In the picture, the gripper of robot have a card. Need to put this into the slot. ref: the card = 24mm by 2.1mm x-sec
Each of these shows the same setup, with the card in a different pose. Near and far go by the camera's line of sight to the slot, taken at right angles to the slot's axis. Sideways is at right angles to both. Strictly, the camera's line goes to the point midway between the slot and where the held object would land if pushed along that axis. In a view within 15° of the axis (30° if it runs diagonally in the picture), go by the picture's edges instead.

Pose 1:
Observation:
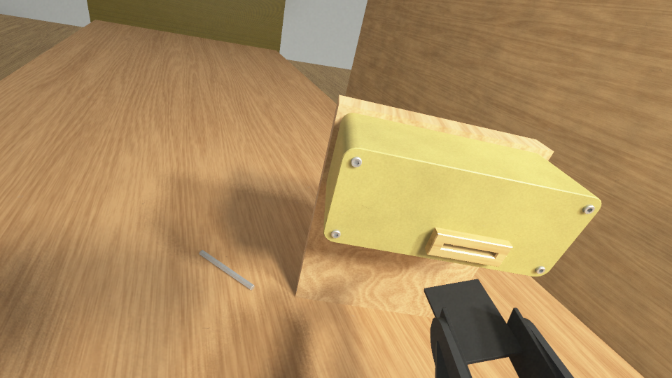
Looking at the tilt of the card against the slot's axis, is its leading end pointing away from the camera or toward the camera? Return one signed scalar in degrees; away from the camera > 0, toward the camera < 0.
-5
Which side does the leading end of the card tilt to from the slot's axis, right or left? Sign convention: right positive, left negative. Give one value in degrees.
-5
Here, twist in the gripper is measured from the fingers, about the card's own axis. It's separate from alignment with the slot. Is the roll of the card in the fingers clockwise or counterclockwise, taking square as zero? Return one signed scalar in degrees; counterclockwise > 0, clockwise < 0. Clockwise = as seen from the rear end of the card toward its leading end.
7
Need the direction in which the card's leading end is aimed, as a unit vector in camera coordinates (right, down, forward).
[-0.12, -0.55, 0.83]

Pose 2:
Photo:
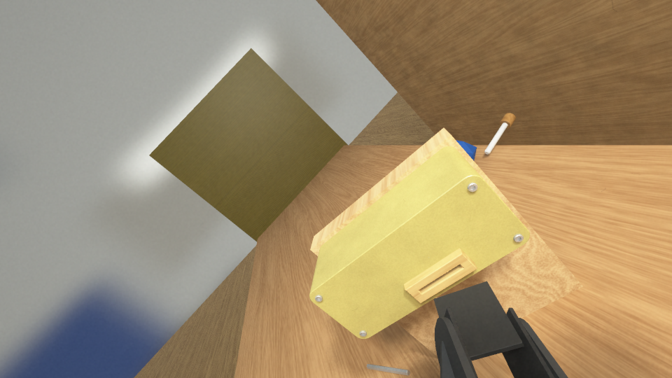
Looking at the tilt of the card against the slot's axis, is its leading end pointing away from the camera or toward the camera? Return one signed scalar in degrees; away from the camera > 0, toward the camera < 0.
4
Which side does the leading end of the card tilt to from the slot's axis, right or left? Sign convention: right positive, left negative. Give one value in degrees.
-1
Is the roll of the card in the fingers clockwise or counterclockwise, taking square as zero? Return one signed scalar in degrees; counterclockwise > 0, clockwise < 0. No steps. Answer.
28
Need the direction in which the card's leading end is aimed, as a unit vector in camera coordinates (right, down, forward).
[0.09, -0.36, 0.93]

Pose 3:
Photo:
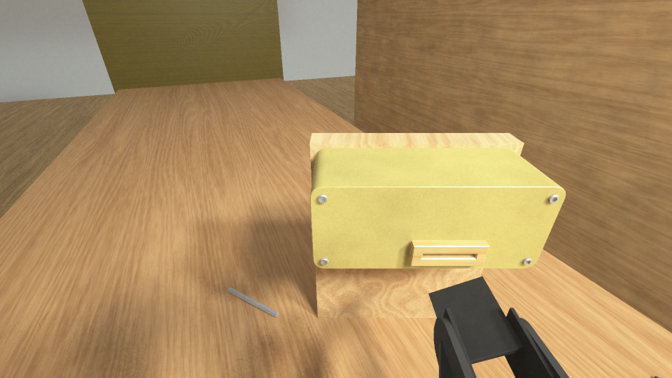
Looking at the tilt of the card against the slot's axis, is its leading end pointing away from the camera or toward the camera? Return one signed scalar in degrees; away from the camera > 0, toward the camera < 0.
-1
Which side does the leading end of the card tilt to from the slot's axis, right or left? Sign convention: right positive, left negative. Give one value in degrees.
-1
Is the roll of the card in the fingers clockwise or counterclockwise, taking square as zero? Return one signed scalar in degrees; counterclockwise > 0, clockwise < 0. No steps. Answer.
26
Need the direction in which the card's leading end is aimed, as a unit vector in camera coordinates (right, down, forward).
[-0.02, -0.50, 0.86]

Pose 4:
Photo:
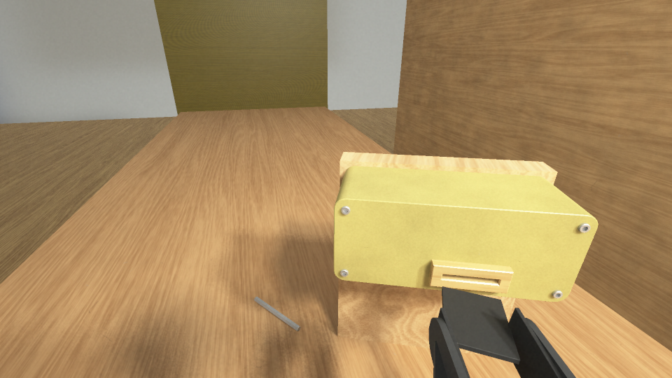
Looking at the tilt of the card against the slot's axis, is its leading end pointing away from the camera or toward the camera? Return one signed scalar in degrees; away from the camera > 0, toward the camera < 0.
9
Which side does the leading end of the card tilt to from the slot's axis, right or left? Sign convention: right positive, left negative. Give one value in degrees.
6
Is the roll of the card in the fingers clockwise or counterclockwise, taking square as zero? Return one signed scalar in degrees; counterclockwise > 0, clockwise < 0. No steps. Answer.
-4
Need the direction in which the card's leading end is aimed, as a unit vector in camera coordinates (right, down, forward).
[0.29, -0.30, 0.91]

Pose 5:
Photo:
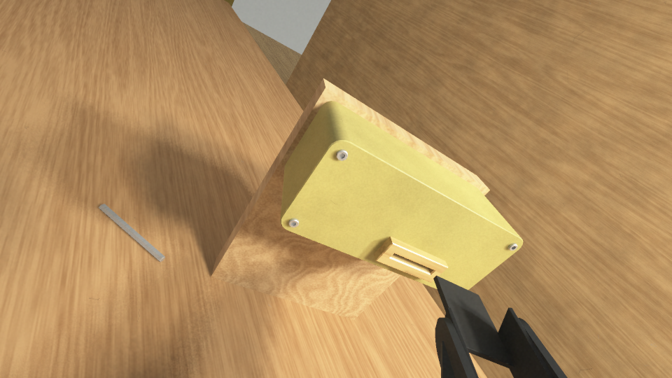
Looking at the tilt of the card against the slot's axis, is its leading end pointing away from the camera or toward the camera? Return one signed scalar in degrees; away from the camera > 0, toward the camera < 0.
6
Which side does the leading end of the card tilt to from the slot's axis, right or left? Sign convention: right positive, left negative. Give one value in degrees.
3
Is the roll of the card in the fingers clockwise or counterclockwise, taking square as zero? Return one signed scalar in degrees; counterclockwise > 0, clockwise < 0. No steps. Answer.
-30
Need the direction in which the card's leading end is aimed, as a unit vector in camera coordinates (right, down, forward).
[0.00, -0.50, 0.87]

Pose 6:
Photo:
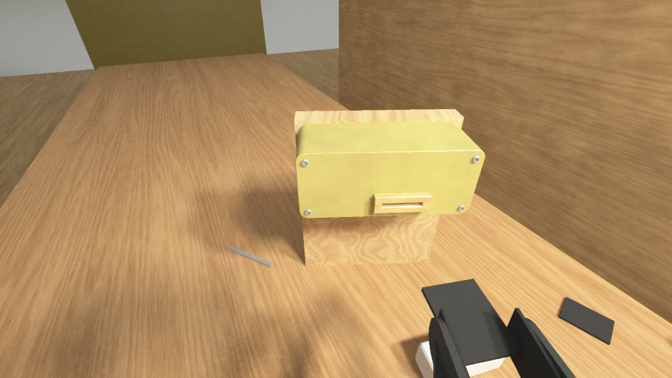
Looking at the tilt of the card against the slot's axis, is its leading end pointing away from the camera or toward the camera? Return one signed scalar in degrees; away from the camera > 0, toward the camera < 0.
-4
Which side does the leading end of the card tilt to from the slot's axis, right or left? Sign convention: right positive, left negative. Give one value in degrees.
-7
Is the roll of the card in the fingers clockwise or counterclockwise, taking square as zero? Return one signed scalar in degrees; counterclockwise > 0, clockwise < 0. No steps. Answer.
0
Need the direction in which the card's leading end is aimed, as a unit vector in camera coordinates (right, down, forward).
[-0.19, -0.57, 0.80]
